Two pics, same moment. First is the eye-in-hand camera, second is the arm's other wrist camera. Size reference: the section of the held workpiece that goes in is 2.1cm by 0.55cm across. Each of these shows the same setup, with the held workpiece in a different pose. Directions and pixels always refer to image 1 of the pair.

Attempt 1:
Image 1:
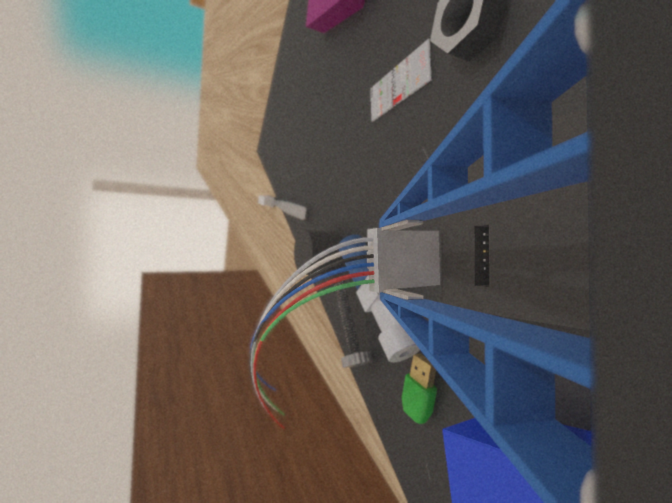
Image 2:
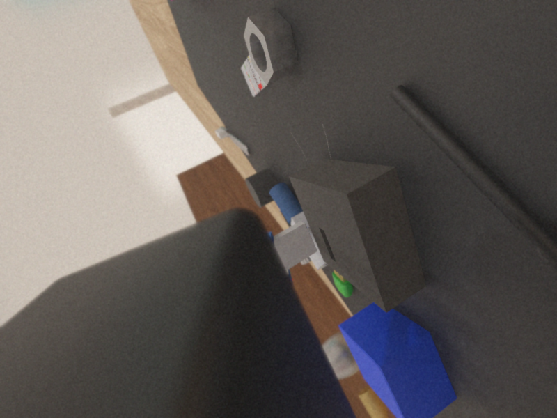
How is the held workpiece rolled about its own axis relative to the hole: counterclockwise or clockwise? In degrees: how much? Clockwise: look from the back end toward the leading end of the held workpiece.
0.0°
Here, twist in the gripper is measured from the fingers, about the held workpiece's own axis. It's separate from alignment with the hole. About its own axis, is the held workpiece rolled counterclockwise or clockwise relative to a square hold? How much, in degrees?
0.0°
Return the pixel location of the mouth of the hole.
[481, 255]
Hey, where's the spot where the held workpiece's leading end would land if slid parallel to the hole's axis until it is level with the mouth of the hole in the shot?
[437, 258]
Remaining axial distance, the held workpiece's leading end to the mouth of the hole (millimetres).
1.5 mm

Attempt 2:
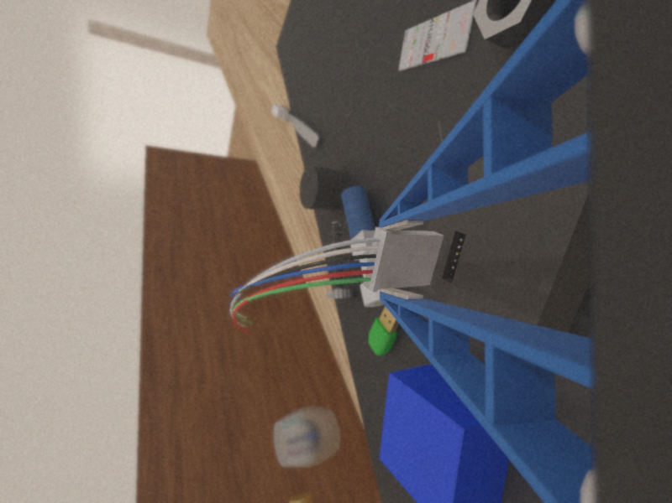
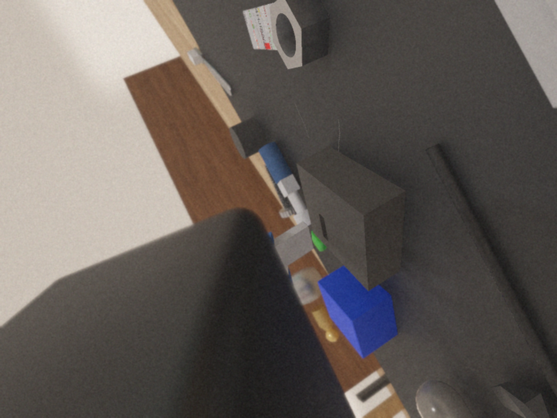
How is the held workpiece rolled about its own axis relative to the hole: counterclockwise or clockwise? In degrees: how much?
1.0° clockwise
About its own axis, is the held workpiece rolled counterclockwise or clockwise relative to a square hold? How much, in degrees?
21.1° clockwise
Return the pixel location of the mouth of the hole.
[453, 257]
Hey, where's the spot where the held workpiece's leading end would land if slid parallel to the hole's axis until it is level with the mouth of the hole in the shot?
[449, 258]
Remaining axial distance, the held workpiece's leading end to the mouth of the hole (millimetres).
10.0 mm

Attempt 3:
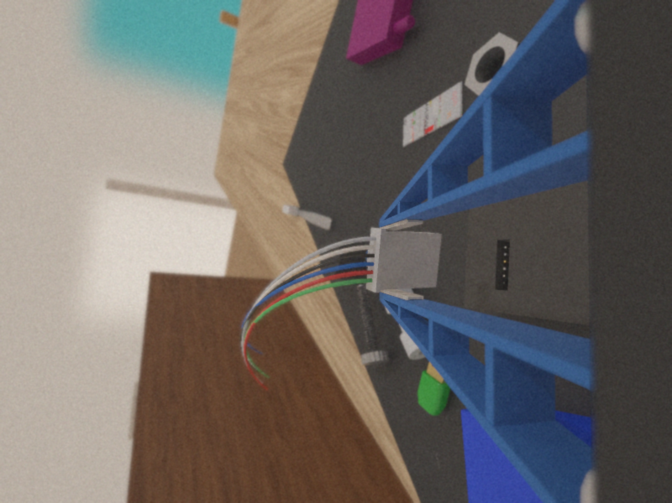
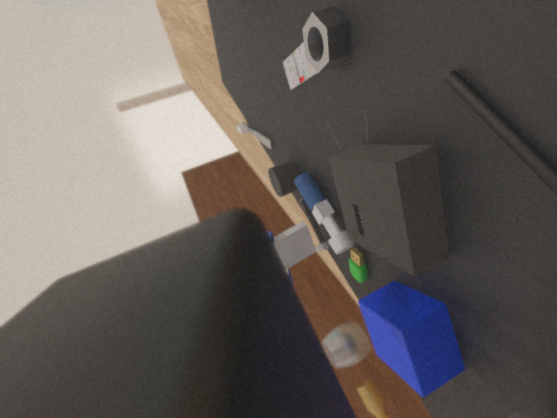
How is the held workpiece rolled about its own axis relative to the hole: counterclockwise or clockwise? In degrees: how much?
8.8° clockwise
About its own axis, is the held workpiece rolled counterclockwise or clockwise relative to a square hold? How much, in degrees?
8.5° clockwise
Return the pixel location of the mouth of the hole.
[502, 264]
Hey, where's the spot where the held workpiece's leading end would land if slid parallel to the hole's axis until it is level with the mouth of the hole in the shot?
[482, 265]
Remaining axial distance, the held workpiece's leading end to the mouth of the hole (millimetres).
29.5 mm

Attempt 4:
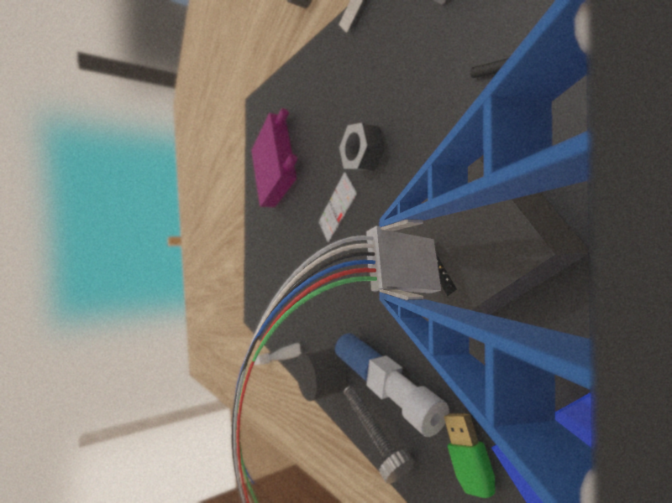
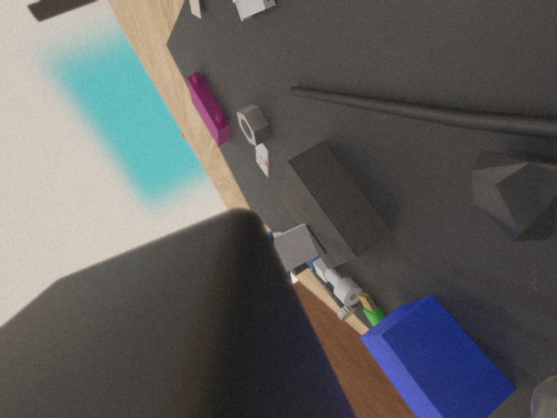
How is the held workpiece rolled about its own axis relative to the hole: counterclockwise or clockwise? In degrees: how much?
19.2° clockwise
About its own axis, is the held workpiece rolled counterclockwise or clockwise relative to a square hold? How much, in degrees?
15.4° counterclockwise
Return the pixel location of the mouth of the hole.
[439, 270]
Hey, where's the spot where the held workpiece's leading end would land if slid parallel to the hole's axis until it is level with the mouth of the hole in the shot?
[438, 265]
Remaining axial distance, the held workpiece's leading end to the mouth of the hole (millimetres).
3.5 mm

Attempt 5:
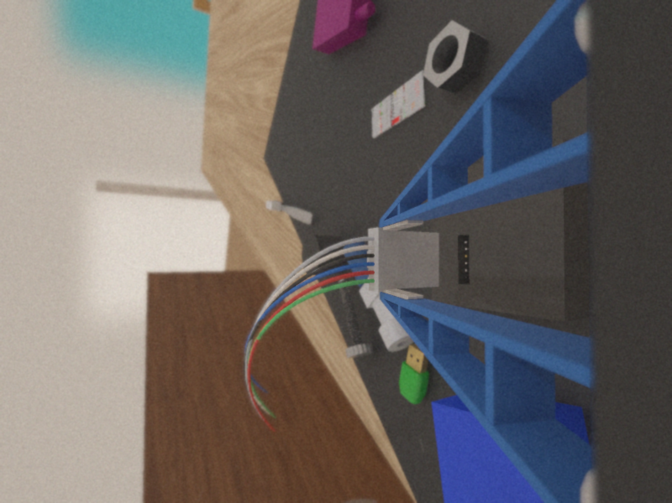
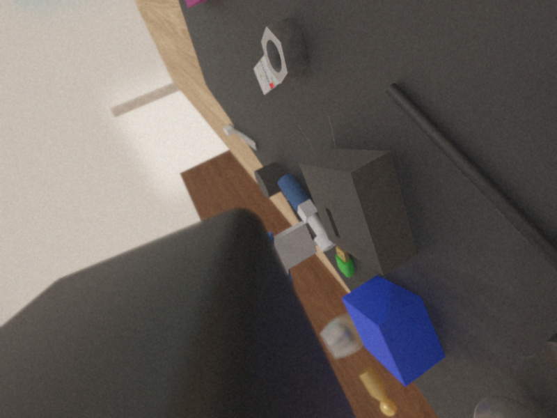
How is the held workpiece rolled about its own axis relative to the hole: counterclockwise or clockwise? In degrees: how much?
0.0°
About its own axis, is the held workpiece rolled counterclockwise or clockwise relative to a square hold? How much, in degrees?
0.0°
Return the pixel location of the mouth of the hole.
[463, 259]
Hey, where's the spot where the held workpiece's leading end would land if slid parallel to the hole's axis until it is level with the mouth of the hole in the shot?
[463, 259]
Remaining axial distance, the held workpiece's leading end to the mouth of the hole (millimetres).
17.1 mm
